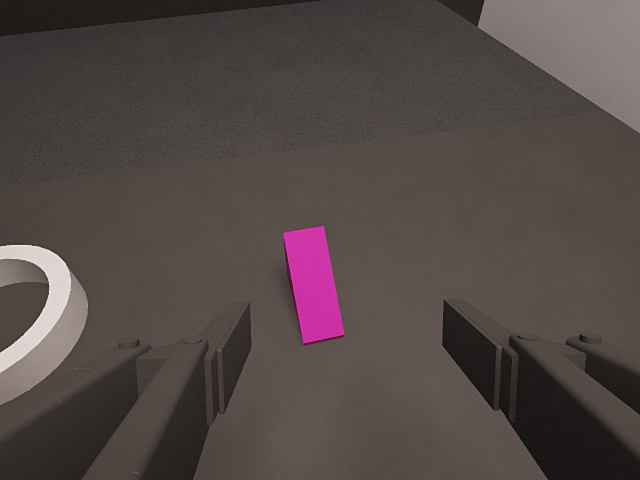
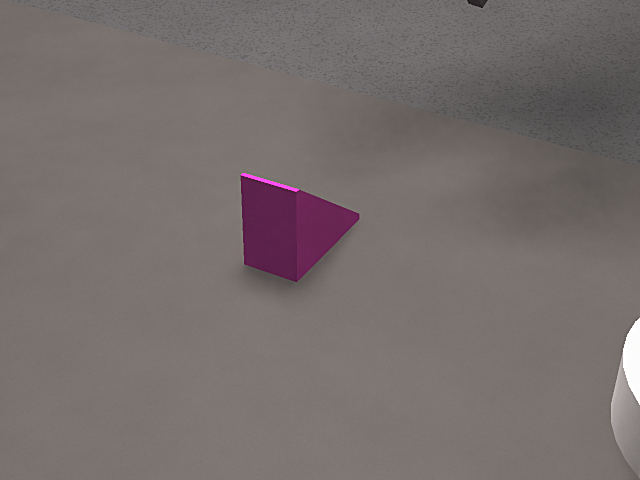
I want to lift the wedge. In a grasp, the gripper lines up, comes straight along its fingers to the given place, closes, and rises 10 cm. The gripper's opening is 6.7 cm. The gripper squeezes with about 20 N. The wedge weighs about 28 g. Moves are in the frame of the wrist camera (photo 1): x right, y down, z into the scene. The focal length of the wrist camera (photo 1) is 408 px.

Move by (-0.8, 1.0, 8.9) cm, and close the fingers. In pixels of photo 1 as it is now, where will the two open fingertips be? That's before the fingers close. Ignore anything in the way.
(264, 309) and (381, 308)

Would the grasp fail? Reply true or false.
true
